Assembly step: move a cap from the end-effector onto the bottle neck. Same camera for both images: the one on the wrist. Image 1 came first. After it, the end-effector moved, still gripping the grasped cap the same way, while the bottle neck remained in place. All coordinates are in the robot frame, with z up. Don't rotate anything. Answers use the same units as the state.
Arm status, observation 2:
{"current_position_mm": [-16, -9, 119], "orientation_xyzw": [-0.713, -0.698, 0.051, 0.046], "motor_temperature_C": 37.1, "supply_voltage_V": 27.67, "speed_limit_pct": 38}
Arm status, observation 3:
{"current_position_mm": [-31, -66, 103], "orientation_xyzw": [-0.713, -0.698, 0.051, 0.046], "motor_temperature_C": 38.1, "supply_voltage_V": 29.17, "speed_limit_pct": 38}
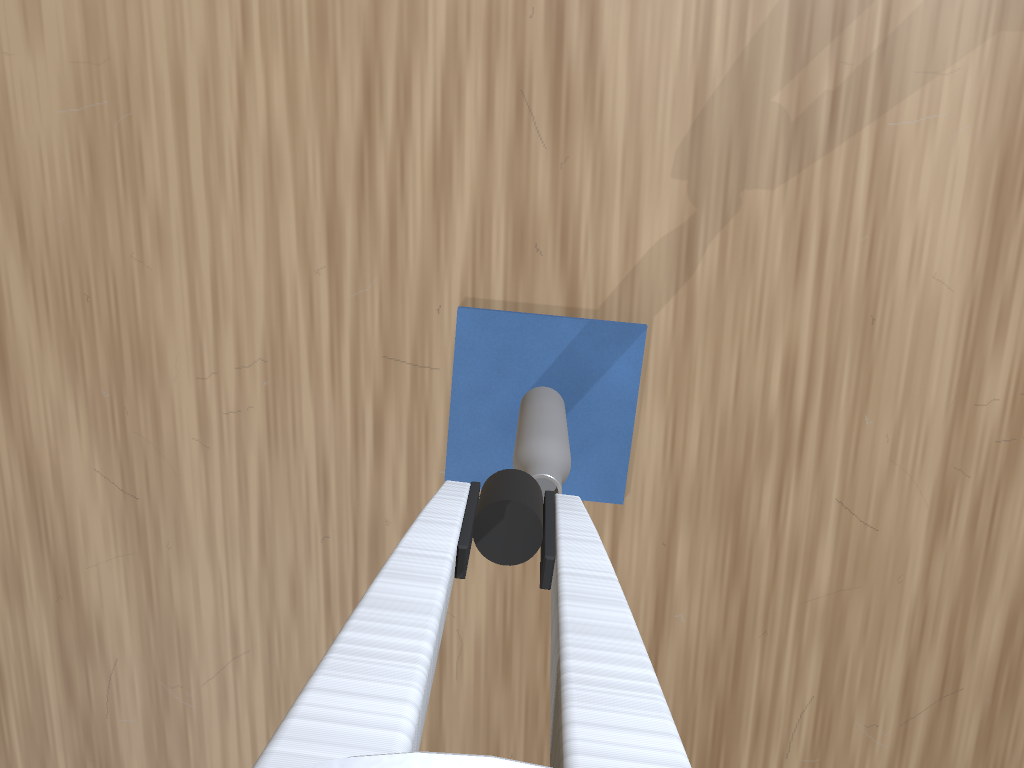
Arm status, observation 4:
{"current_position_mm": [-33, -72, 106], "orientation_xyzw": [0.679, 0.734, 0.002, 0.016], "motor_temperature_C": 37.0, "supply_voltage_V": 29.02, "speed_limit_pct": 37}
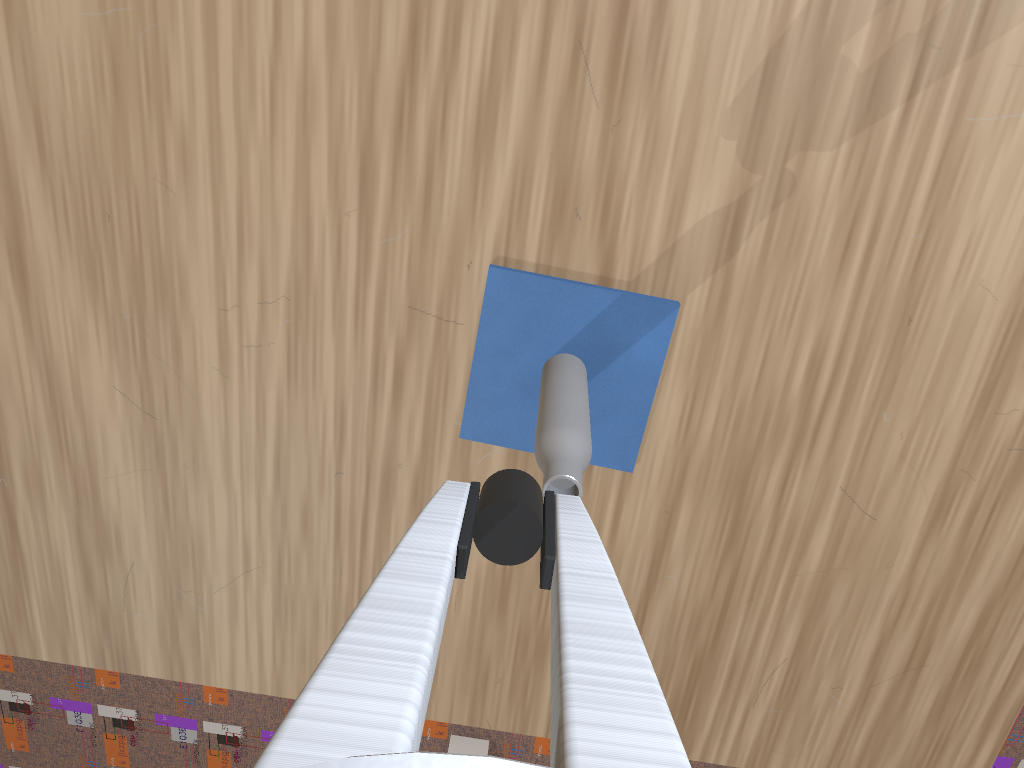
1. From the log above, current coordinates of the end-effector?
[-33, -72, 106]
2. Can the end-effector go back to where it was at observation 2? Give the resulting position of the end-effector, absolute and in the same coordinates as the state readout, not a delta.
[-16, -9, 119]
